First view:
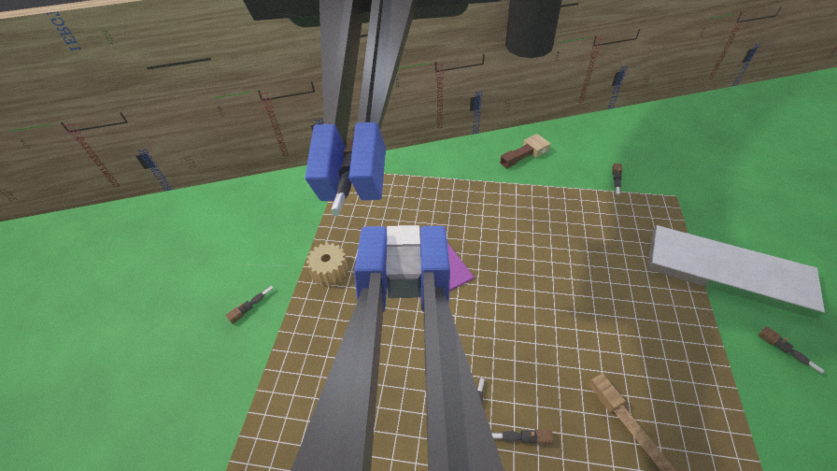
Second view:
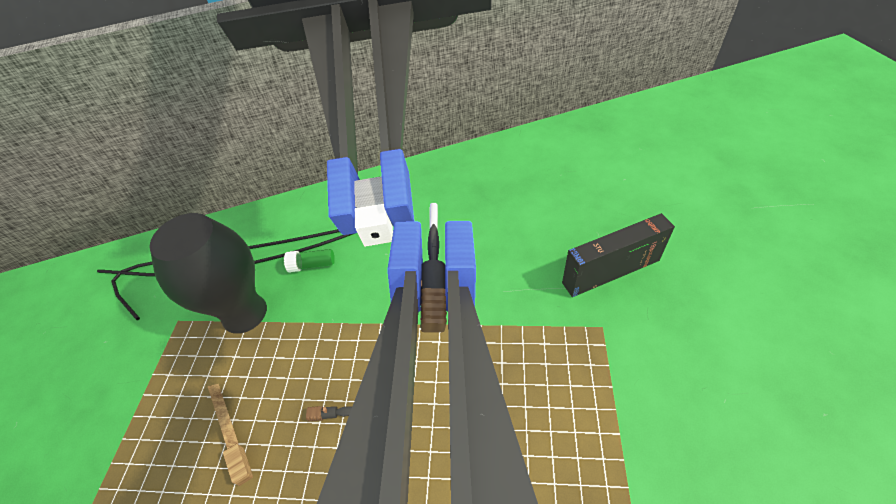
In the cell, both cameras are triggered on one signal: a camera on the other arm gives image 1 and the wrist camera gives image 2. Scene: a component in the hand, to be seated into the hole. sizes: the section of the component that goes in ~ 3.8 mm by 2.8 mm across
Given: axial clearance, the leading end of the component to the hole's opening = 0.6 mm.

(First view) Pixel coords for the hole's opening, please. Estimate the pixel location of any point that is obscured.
(403, 237)
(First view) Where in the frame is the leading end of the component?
(335, 212)
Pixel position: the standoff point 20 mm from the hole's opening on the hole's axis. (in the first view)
(403, 205)
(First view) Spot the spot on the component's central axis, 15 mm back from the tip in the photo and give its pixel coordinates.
(343, 189)
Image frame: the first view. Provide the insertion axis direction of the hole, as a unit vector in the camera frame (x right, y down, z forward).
[0.03, 0.68, -0.73]
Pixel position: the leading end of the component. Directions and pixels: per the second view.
(433, 205)
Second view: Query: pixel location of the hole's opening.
(375, 235)
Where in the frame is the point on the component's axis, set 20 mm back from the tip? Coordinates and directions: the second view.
(433, 252)
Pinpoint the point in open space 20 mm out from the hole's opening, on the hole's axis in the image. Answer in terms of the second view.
(377, 278)
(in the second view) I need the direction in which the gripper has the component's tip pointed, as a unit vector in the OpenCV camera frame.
[-0.01, -0.87, 0.50]
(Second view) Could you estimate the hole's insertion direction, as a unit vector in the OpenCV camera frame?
[-0.13, -0.83, 0.54]
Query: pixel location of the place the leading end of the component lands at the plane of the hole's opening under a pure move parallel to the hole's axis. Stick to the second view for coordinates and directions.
(433, 204)
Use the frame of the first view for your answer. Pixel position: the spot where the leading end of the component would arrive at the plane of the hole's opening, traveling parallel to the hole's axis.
(334, 213)
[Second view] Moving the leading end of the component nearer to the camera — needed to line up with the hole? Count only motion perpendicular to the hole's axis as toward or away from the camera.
No
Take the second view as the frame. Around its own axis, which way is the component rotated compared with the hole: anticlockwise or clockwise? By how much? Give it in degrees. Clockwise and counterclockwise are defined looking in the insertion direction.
Unclear from this view: somewhere between 17° clockwise and 18° anticlockwise. I'd look again from closer, or from another side.
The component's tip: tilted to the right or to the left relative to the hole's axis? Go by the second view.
Right
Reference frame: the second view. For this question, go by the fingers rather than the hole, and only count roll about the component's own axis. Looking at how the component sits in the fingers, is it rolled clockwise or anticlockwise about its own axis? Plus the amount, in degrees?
Can't tell exactly from this view: probably between 26° clockwise and 9° anticlockwise. I'd look again from closer, or from another side.
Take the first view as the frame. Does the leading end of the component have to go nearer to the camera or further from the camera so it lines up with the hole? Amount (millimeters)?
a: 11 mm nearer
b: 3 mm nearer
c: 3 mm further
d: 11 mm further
d
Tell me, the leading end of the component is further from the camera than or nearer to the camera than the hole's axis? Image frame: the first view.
Nearer
